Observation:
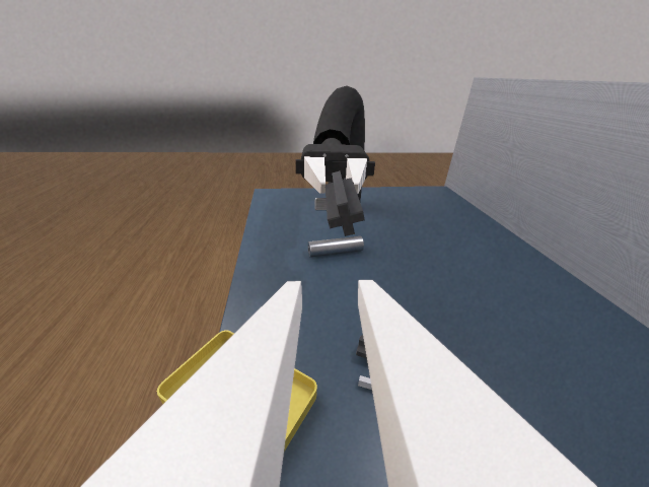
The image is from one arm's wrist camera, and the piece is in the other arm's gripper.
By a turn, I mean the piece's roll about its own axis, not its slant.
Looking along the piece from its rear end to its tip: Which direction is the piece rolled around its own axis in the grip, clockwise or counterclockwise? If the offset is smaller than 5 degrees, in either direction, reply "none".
Clockwise

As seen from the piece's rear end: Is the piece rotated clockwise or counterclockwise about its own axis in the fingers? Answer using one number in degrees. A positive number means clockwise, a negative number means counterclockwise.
16.3
